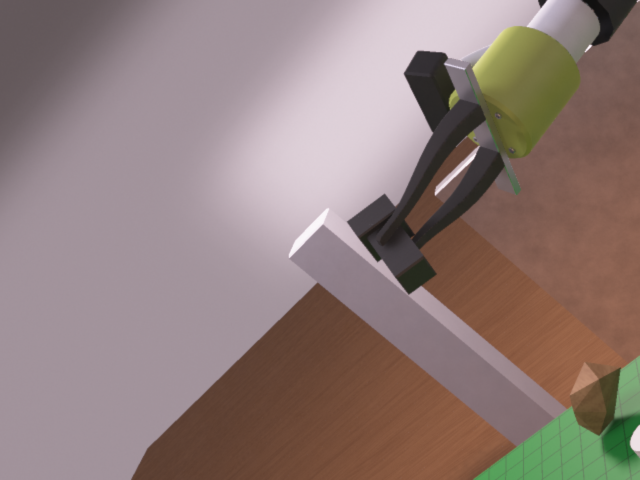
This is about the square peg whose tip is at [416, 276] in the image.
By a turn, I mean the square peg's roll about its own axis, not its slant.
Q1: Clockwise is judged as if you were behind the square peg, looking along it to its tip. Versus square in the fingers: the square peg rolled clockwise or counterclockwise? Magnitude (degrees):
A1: Clockwise, 4 degrees
